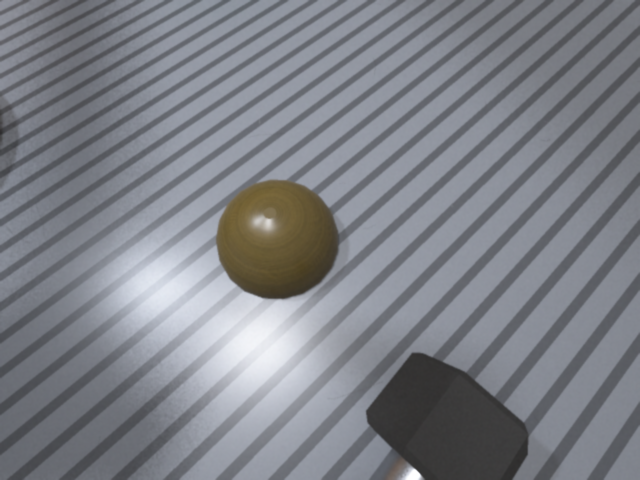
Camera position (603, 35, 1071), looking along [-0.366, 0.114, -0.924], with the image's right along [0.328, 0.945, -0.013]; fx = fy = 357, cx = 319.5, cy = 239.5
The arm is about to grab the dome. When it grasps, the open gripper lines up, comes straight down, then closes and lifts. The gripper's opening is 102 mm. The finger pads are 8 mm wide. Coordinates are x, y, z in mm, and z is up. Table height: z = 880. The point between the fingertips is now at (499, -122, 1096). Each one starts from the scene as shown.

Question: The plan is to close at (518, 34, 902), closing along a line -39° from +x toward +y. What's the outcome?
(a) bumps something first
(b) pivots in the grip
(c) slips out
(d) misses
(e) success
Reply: c

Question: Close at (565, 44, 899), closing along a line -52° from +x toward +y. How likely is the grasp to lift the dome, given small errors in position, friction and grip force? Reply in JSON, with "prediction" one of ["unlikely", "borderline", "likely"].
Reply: {"prediction": "unlikely"}
